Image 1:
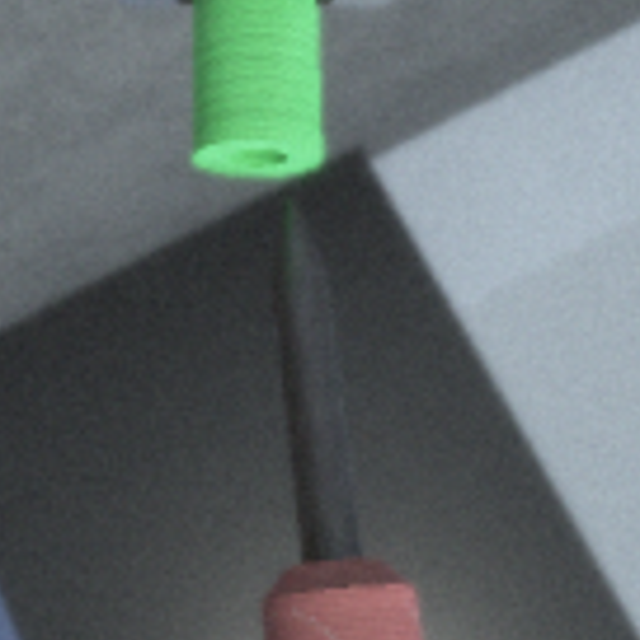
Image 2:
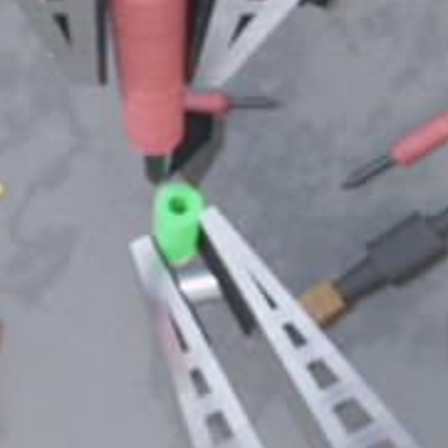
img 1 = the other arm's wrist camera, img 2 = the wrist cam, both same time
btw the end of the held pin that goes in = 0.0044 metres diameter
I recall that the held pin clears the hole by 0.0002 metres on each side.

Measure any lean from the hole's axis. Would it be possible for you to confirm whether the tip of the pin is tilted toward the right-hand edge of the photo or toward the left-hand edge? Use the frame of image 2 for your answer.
It is tilted toward the right-hand edge.
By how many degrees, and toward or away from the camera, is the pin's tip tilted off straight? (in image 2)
6 degrees, away from the camera.
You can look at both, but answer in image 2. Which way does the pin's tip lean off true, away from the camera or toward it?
Away
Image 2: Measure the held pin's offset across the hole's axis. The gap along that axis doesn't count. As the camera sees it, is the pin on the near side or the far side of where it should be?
the far side
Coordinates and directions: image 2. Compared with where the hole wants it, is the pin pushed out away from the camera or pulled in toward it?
Pushed out
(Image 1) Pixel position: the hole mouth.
(257, 158)
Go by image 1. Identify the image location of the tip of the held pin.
(288, 198)
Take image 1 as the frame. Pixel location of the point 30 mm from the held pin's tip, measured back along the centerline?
(338, 602)
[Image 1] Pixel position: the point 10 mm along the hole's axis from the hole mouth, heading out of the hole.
(260, 287)
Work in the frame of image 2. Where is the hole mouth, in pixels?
(178, 204)
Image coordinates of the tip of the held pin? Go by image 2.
(156, 184)
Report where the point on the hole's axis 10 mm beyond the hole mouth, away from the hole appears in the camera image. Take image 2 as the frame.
(181, 184)
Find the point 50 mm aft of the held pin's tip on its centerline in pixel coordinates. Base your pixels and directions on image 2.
(150, 74)
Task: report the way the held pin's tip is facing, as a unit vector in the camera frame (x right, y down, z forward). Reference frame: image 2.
[0.07, 0.50, 0.86]
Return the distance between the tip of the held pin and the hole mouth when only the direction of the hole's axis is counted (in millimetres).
1.7 mm
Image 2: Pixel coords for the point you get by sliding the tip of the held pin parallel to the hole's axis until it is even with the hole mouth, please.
(155, 188)
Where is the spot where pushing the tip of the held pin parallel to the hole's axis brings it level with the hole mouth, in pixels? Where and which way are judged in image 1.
(287, 178)
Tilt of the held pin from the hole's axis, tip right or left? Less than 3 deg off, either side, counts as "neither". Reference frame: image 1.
left
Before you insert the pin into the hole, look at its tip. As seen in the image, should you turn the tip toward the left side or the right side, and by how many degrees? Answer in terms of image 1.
The right side, 5 degrees
